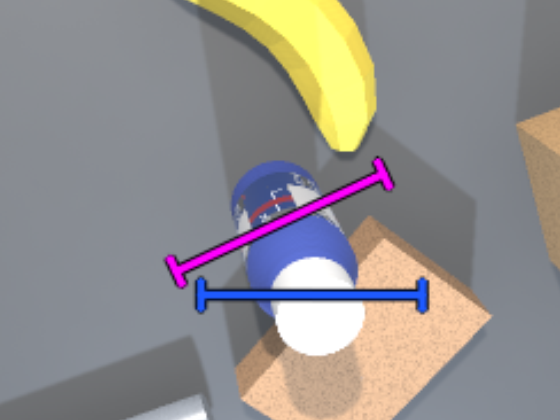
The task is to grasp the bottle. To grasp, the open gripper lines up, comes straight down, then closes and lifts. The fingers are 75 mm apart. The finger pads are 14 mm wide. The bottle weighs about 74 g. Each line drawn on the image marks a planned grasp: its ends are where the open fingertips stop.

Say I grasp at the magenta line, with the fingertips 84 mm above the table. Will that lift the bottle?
No.
